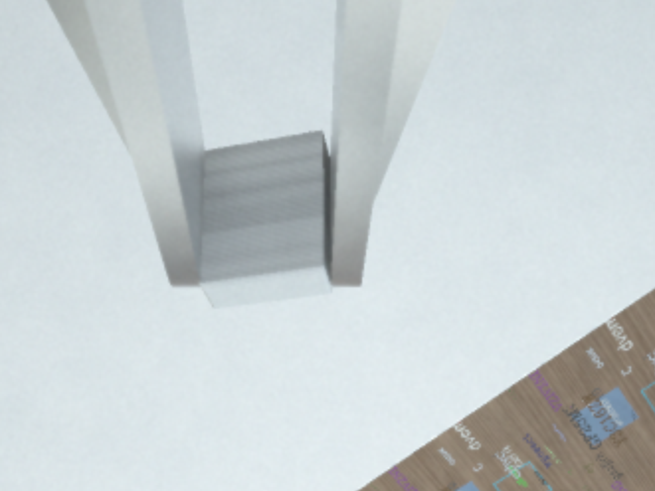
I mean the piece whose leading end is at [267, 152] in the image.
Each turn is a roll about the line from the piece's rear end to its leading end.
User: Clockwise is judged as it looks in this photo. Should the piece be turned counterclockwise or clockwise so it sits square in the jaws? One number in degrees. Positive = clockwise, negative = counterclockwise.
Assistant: 12
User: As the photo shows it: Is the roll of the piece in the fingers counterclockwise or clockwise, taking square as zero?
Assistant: Counterclockwise
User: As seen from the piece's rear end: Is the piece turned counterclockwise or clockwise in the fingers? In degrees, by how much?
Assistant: Counterclockwise, 12 degrees
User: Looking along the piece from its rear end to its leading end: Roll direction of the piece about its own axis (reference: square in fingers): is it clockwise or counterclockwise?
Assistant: Counterclockwise
